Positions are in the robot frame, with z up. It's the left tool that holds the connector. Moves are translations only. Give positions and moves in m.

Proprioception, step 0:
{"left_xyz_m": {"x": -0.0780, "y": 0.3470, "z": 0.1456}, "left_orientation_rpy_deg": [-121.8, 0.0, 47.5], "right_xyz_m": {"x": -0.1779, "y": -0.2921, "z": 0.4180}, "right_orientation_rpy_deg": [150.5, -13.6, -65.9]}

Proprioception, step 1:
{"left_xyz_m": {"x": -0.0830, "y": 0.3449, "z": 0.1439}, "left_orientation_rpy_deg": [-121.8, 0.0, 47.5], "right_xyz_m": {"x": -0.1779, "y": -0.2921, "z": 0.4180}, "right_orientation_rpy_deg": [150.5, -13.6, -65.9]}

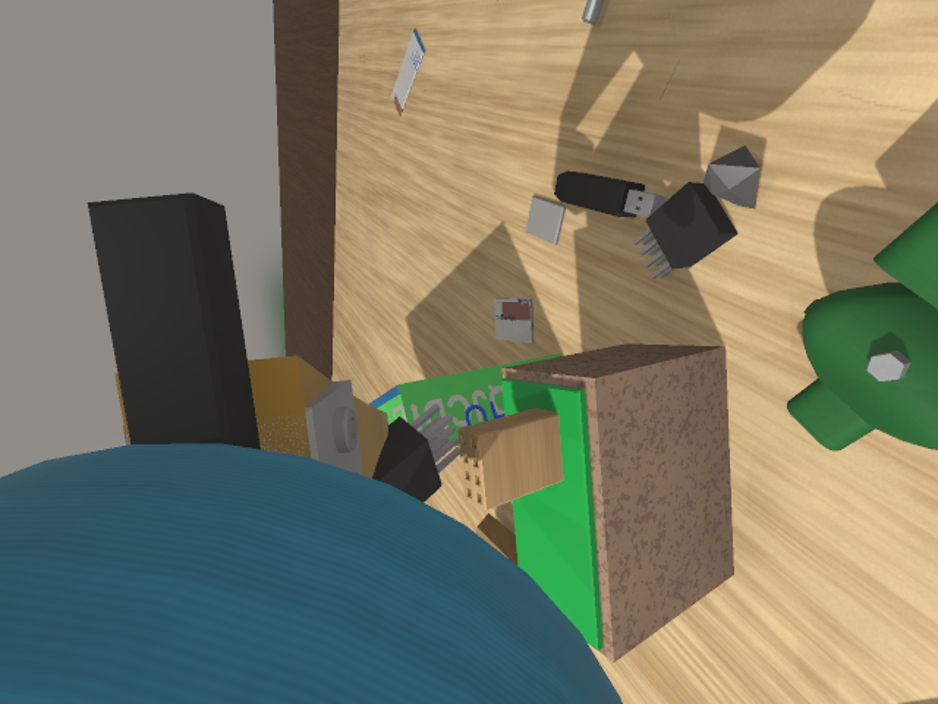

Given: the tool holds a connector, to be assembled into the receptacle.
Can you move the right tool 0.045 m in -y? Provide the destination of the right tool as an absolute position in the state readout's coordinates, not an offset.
{"x": -0.1779, "y": -0.3371, "z": 0.4180}
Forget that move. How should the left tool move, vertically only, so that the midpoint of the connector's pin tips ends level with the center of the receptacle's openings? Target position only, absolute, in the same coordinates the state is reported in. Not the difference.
{"x": -0.0830, "y": 0.3449, "z": 0.1399}
